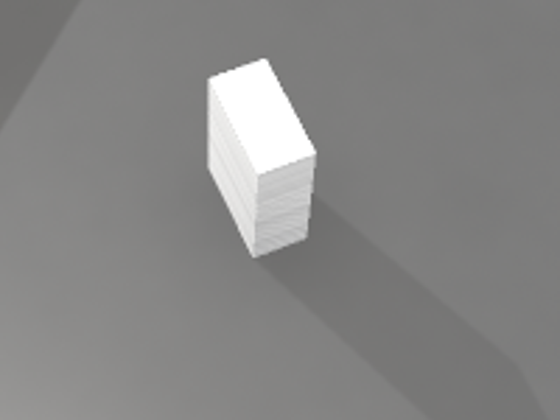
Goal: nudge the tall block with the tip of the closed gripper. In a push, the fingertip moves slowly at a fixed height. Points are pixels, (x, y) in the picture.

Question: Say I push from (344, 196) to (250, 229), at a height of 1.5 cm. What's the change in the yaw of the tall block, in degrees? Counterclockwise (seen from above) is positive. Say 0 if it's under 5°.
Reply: -48

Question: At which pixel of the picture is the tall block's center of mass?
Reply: (259, 160)
